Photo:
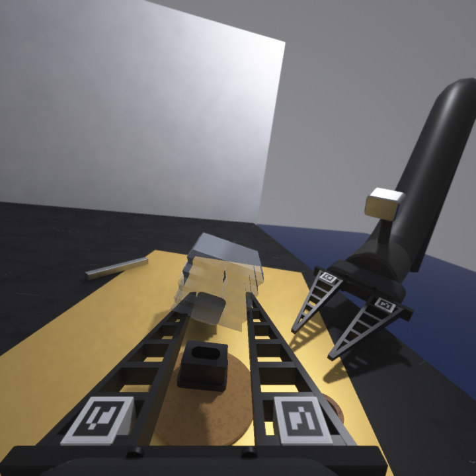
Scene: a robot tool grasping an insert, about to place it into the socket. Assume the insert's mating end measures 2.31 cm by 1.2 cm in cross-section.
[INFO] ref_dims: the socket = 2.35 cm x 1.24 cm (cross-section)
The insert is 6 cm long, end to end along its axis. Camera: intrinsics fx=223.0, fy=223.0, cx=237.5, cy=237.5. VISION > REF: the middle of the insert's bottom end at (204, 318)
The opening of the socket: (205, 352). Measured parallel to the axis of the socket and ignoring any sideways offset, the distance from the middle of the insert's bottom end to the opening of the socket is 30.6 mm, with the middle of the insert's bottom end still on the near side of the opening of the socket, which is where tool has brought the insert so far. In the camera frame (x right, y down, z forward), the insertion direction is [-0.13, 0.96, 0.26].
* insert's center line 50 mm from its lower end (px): (225, 262)
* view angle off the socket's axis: 47 degrees
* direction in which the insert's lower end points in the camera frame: [-0.34, 0.90, 0.25]
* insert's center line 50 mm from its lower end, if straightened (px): (210, 259)
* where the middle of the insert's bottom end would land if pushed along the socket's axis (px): (201, 349)
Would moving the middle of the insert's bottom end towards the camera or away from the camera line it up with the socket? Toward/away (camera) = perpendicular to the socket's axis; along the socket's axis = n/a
towards
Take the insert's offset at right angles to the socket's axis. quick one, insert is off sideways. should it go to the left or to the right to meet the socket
to the right
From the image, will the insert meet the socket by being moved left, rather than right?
No
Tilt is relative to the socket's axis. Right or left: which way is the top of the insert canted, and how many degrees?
Right, 13 degrees
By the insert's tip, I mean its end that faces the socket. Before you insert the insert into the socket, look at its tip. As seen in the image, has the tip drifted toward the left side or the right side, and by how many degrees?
The left side, 13 degrees
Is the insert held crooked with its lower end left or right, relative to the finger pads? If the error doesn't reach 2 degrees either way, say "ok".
left
